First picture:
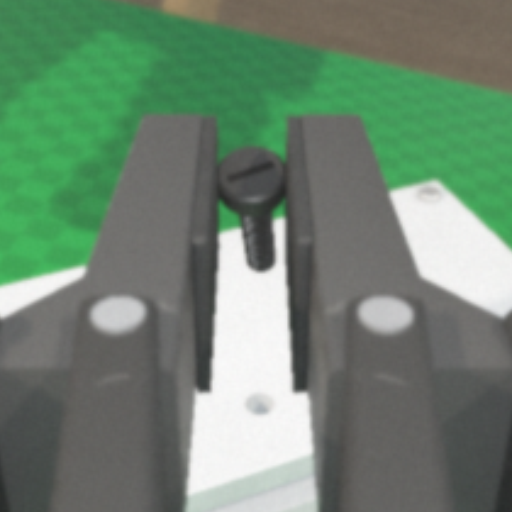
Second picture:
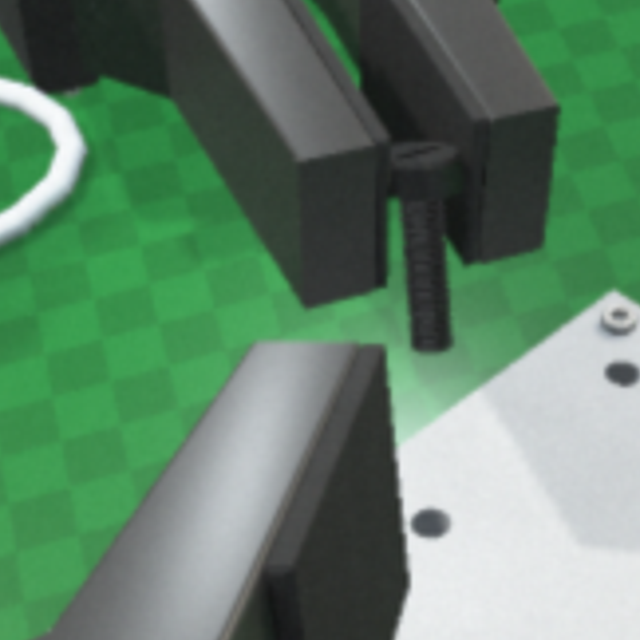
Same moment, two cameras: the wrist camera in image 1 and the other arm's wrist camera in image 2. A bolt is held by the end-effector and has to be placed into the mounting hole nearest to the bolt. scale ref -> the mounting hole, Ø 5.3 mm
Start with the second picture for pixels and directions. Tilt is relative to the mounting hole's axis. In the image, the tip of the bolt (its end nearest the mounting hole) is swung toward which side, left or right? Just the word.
right
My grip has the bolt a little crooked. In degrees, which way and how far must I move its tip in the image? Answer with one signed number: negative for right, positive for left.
4°
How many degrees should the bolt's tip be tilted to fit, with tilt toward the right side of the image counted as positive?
-4°
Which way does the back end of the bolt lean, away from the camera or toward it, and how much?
Away from the camera, 20 degrees.
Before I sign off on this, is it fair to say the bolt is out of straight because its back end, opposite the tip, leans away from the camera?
Yes
